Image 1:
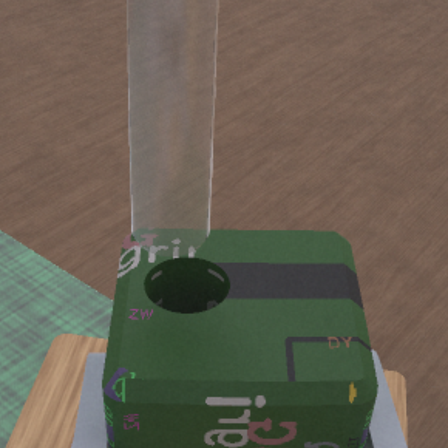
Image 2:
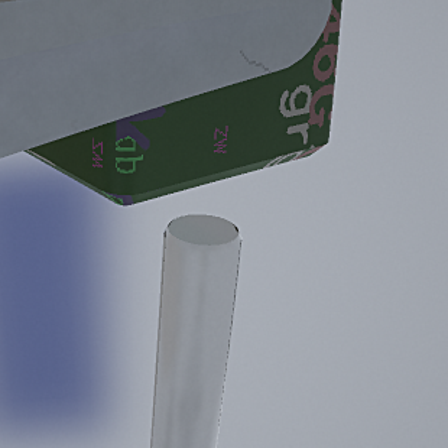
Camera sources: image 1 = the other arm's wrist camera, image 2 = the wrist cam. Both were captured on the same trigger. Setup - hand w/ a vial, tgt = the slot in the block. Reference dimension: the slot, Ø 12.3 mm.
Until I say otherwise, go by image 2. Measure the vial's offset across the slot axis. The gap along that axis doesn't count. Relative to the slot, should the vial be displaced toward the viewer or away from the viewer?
Away from the viewer
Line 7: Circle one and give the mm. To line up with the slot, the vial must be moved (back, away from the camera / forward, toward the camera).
Back, away from the camera, 2.2 mm
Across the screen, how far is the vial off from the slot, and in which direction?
0.9 mm to the right
